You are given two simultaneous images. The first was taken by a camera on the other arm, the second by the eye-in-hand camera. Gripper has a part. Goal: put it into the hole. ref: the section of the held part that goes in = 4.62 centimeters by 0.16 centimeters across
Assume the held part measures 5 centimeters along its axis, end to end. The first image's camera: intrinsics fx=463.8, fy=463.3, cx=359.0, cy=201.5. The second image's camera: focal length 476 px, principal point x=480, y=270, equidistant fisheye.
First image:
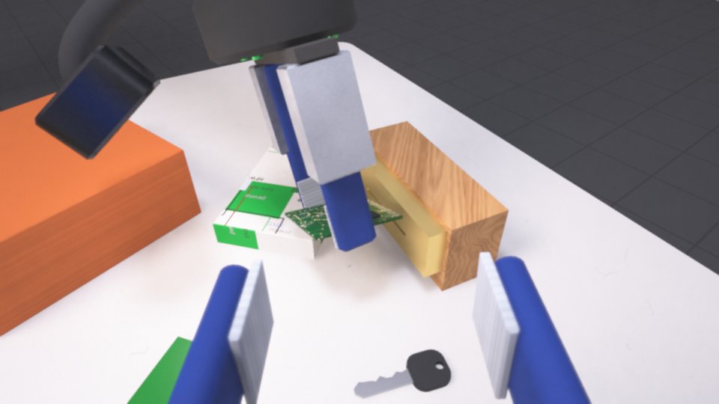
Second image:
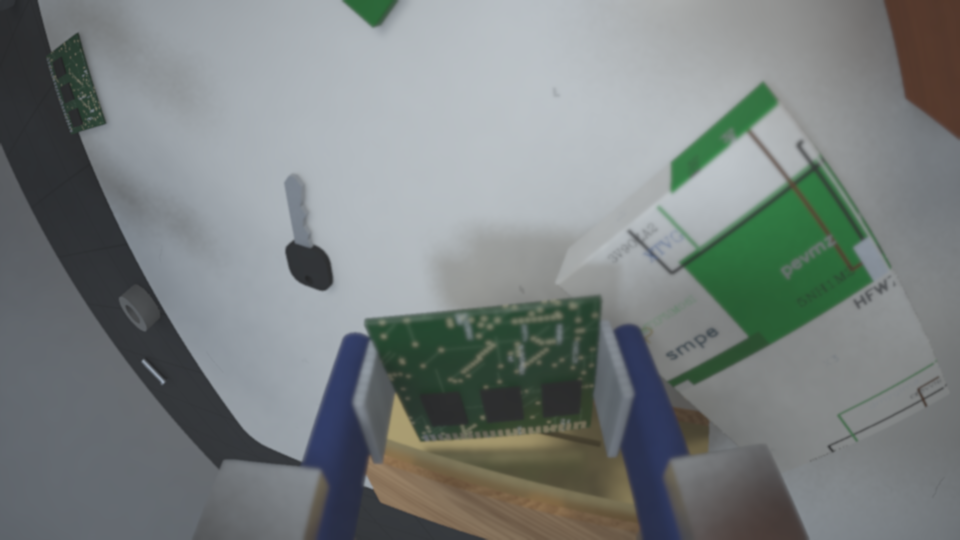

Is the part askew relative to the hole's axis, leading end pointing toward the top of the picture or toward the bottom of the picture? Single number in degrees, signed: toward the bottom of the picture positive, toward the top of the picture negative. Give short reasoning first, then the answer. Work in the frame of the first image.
Leading end at x=381, y=206
30 mm back along its center line: x=332, y=217
If it were straight, that would be at x=332, y=221
The difference has a component of 3.6 px toward the top of the picture
At about 1.84 px/mm, that's 3.6 / 1.84 = 2.0 mm
Its back end leans asin(2.0 / 30) = 4° that way, so its leading end points toward the bottom of the picture
Answer: 4

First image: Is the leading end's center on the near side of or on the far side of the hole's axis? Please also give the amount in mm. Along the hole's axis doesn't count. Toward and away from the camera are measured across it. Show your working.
The first image: leading end at x=381, y=206, hole at x=385, y=210
The second image: leading end at x=504, y=434, hole at x=520, y=426
Let g be the gap along the axis, d the offset away from the first image's camera, and s the offset downward in the first image
s ≈ -3.1 mm
In the first image it looks 1.5 mm out along the axis: 0.93 g + 0.38 d = 1.5
In the second image it looks -4.2 mm across the axis (right is positive): 0.9 d - 0.43 s = -4.2
Solving: g = 4.1 mm, d = -6.1 mm
Answer: 6.1 mm to the near side

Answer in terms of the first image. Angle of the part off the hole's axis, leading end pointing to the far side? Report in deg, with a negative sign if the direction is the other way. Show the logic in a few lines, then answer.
Leading end at x=381, y=206
30 mm back along its center line: x=332, y=217
If it were straight, that would be at x=332, y=221
The difference has a component of 1.4 px to the near side
At about 0.5 px/mm, that's 1.4 / 0.5 = 2.8 mm
Its back end leans asin(2.8 / 30) = 5° that way, so its leading end points to the far side
Answer: 5

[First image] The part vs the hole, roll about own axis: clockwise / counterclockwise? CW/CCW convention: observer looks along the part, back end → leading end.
Counterclockwise
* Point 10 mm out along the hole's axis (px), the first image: x=369, y=215
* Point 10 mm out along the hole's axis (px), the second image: x=519, y=405
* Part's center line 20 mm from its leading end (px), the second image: x=496, y=394
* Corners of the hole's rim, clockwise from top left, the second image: x=445, y=404, x=601, y=441, x=600, y=447, x=443, y=409
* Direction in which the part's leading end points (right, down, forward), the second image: [0.13, 0.74, 0.66]
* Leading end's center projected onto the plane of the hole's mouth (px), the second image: x=505, y=442
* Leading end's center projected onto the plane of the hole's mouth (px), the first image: x=387, y=204
